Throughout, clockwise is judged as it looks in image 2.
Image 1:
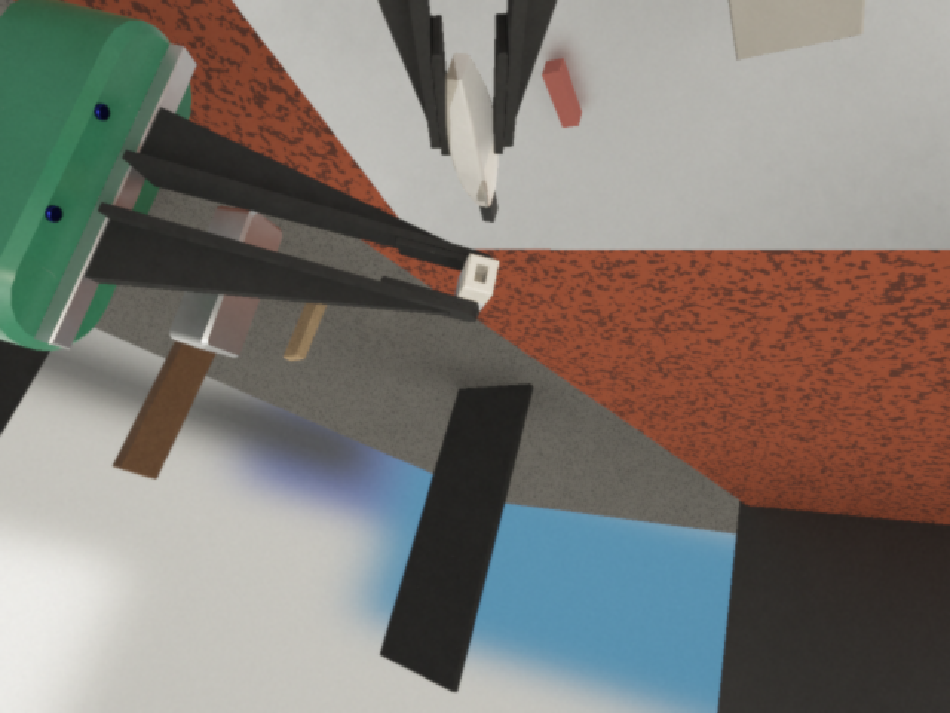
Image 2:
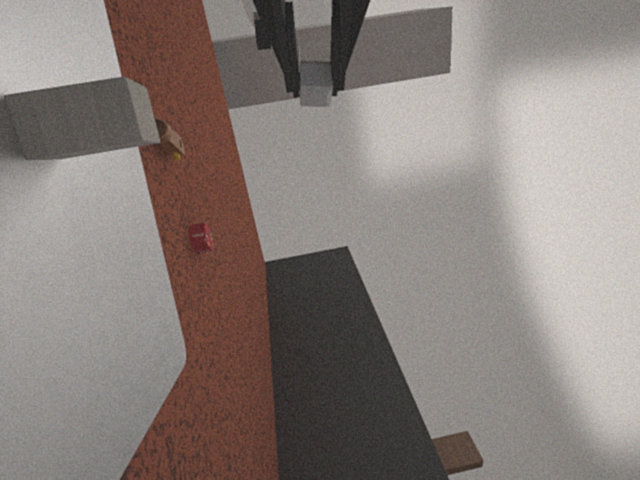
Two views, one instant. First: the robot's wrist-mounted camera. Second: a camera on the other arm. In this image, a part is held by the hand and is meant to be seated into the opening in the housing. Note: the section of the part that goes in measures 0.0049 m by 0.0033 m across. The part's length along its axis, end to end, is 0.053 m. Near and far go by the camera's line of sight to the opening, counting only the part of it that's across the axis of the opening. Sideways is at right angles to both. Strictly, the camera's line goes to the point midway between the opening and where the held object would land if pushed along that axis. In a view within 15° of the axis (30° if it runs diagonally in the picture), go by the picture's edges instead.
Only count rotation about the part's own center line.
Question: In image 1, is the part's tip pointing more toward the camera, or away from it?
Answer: Away
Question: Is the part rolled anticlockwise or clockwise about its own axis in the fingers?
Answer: Anticlockwise
